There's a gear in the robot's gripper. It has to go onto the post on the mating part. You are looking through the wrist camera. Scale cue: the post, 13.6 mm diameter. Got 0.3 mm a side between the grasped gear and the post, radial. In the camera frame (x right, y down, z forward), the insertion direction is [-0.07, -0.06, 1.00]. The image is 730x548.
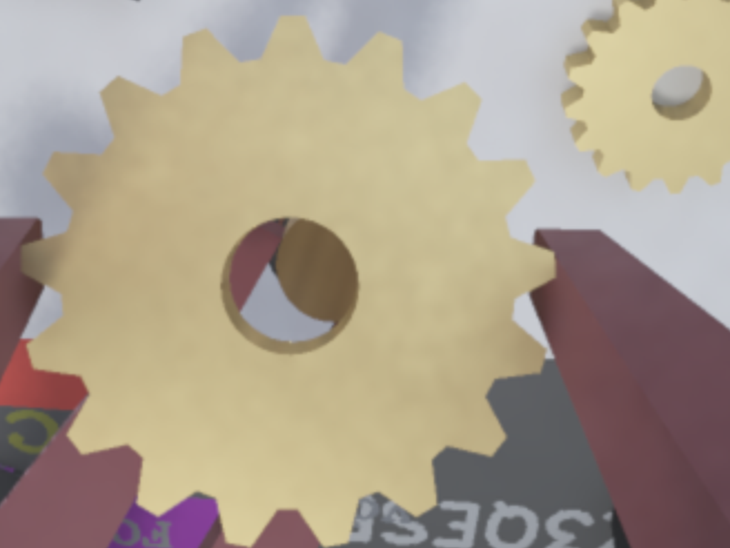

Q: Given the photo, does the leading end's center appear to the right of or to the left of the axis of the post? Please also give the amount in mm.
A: 4.7 mm left

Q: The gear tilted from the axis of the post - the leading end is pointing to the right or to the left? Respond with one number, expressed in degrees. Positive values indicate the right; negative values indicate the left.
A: +2

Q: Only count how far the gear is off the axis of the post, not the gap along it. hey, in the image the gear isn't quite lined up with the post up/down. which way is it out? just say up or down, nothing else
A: down

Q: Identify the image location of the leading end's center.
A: (293, 278)

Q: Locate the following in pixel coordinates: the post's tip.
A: (334, 265)

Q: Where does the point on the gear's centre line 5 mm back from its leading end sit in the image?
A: (291, 282)

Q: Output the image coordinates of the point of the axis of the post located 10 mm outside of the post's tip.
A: (337, 273)

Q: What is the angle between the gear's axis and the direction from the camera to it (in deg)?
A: 6

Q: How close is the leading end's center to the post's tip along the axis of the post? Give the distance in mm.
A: Hard to tell from nearly end-on: about 0 to 11 mm. A look from the side would settle it.

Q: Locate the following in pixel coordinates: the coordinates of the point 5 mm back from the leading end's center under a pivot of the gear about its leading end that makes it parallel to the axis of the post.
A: (292, 283)

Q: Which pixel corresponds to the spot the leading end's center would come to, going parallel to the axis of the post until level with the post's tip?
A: (294, 272)
